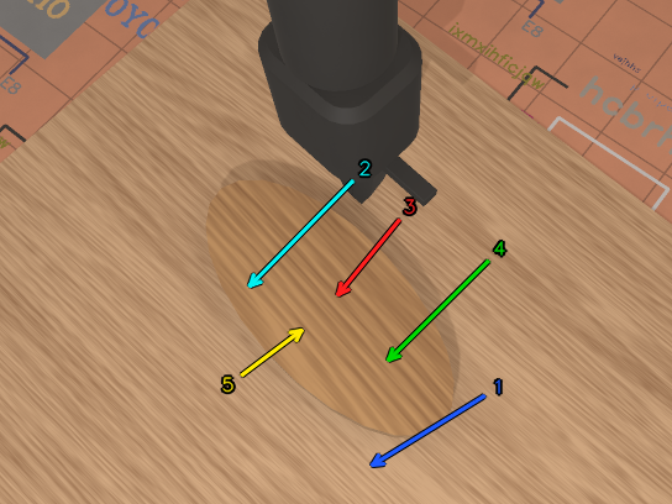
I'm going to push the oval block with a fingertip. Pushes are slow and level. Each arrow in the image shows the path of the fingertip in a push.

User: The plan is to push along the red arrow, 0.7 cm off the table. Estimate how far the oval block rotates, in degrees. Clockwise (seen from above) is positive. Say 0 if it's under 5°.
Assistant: 0
